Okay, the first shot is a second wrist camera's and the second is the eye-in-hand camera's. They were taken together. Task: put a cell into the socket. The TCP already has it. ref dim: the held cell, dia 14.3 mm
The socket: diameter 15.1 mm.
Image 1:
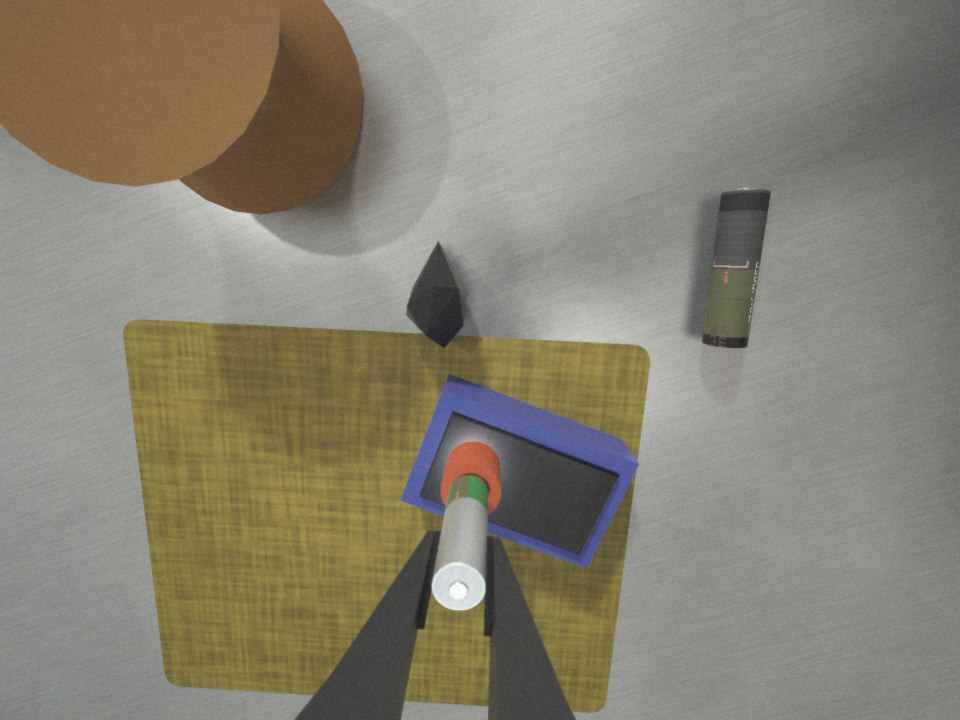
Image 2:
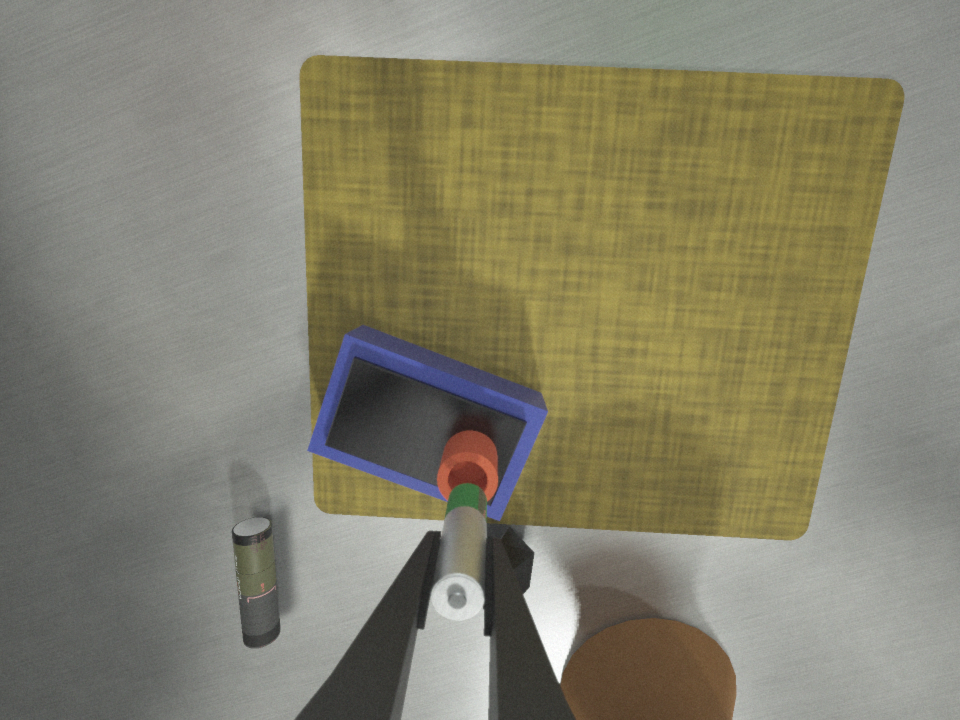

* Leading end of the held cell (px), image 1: (468, 492)
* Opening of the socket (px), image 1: (470, 492)
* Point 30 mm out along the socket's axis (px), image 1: (466, 538)
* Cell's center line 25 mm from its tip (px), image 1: (464, 532)
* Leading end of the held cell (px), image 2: (467, 500)
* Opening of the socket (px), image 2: (467, 480)
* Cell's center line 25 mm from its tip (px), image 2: (463, 541)
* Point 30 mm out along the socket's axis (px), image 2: (462, 524)
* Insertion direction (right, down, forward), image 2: [0.03, -0.22, 0.98]
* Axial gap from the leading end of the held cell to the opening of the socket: 7.9 mm
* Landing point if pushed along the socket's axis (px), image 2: (468, 490)
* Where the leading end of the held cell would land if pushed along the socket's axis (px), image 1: (469, 482)

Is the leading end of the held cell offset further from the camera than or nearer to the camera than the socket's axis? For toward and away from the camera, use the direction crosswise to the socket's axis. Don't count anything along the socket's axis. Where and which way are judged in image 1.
Nearer

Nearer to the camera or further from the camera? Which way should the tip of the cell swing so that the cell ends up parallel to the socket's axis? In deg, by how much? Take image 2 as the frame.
0.0°
